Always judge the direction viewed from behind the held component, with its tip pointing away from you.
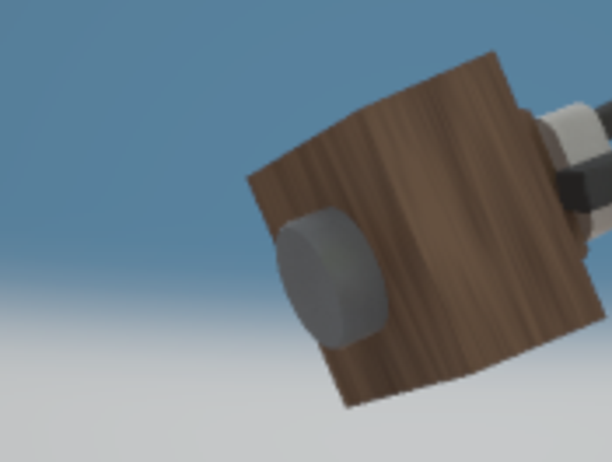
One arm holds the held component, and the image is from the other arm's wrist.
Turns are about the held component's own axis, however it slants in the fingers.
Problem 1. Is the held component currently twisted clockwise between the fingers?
Yes
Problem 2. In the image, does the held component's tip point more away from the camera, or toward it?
Toward
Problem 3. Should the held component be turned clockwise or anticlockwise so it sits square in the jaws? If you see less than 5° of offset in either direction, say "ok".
Anticlockwise
